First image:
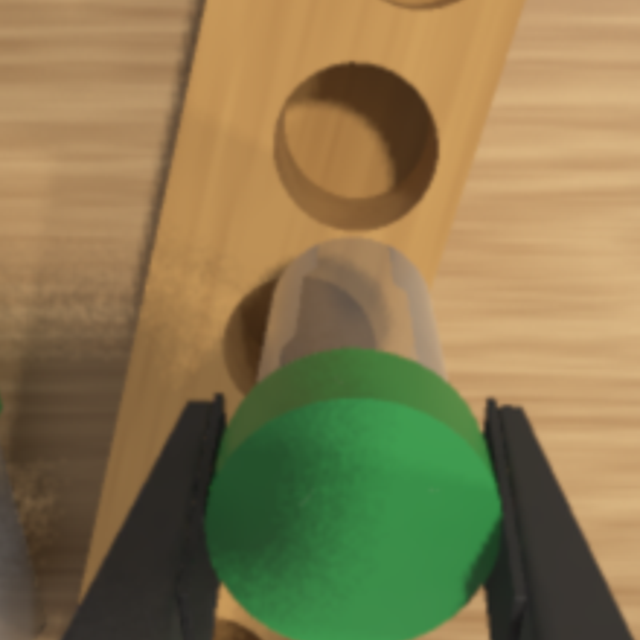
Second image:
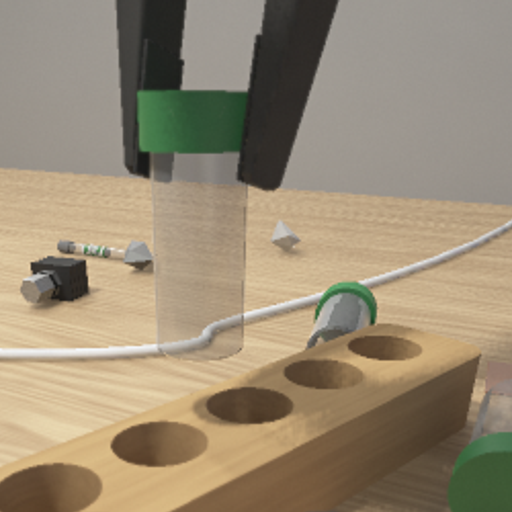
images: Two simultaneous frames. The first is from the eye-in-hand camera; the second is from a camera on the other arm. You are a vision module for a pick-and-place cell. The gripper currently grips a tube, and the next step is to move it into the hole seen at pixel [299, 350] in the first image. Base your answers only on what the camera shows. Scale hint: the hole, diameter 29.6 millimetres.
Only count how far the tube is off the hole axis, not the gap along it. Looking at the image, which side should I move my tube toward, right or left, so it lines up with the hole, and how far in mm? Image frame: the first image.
Left, 8.6 mm
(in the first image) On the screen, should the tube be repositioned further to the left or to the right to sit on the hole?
It should be repositioned further to the left.
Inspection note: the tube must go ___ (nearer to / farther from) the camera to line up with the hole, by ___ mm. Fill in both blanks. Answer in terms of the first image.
Farther from, 15.8 mm
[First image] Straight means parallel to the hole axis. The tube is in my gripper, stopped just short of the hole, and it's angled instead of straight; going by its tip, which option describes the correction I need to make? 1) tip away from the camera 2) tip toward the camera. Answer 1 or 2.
1
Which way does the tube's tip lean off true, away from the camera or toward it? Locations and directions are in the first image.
Toward
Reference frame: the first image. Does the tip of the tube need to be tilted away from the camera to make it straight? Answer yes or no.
yes
